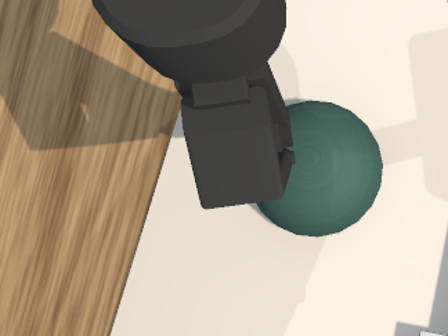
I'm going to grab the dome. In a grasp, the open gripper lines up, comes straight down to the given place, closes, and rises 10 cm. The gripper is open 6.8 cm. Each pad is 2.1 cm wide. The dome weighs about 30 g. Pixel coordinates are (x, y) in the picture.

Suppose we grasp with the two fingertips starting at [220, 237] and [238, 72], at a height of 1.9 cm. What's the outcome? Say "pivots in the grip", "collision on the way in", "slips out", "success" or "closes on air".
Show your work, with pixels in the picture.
Way in: clear.
Between the pads: nothing. They close 0.1 cm to the side of it.
Answer: closes on air
